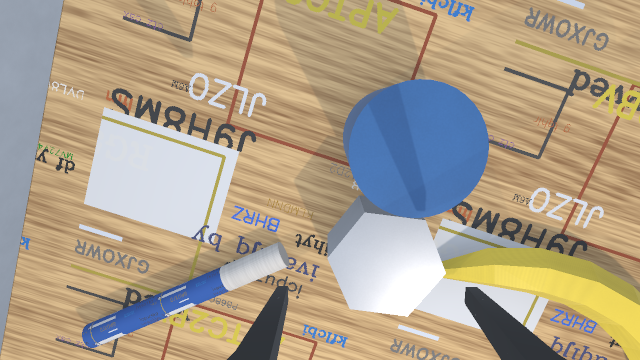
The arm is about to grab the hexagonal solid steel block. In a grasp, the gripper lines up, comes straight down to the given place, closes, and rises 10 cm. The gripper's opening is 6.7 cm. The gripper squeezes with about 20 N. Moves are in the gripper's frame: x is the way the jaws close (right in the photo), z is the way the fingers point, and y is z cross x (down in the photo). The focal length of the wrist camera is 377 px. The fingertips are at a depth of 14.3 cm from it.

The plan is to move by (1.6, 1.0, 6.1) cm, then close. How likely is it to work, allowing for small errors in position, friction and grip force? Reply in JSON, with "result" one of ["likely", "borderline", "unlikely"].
{"result": "borderline"}
